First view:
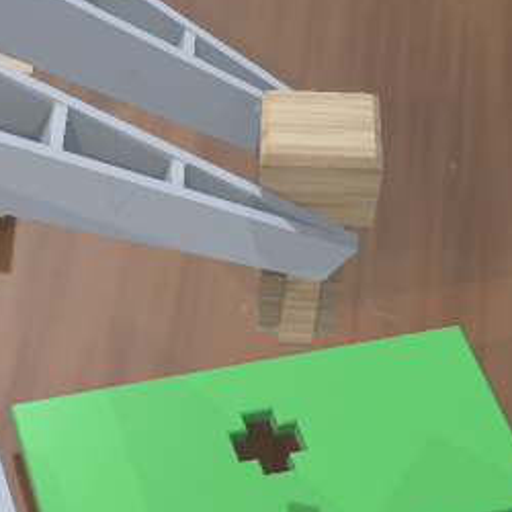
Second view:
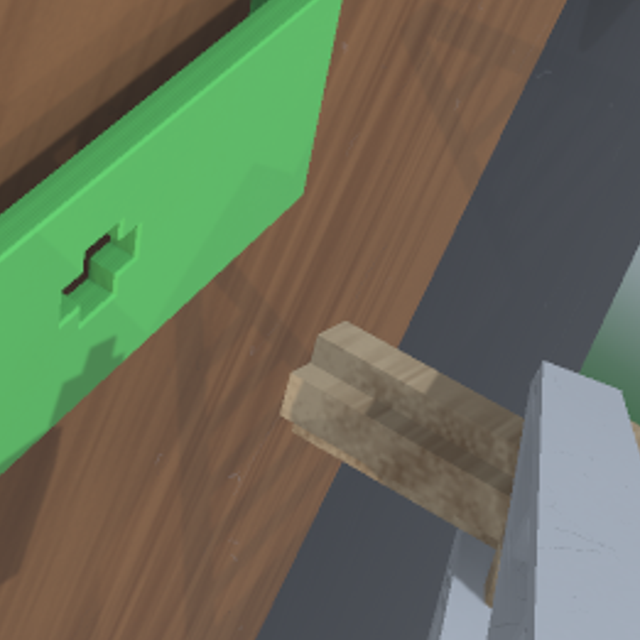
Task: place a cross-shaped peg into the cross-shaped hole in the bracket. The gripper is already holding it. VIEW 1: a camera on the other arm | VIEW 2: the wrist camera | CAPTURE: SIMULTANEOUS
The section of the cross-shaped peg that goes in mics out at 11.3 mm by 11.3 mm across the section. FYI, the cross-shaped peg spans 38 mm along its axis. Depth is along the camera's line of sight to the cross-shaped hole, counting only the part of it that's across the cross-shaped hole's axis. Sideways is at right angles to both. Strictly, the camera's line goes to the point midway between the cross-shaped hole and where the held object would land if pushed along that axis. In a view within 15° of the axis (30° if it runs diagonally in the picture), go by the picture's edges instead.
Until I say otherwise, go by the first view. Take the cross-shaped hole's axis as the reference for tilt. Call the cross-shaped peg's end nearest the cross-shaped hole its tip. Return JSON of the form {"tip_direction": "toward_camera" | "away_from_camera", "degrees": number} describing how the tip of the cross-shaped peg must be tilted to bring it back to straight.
{"tip_direction": "away_from_camera", "degrees": 6}
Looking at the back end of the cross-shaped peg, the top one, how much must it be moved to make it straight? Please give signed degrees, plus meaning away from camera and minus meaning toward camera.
-6°
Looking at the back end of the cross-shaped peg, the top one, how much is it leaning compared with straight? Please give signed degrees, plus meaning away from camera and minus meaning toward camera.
+6°
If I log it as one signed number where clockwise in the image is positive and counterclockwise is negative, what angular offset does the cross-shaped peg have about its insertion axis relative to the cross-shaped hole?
21°
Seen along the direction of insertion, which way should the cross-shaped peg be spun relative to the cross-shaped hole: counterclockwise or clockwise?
It should be spun counterclockwise.
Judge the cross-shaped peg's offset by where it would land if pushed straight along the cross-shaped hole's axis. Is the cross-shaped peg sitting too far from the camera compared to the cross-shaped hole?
Yes
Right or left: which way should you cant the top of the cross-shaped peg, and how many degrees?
Right, 7 degrees
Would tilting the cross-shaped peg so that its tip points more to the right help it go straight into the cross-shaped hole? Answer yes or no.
no
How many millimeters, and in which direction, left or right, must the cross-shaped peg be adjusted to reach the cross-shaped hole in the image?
2.3 mm, right
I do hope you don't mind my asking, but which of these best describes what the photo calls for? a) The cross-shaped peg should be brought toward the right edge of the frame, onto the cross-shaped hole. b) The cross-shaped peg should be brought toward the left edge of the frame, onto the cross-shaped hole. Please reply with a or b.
a
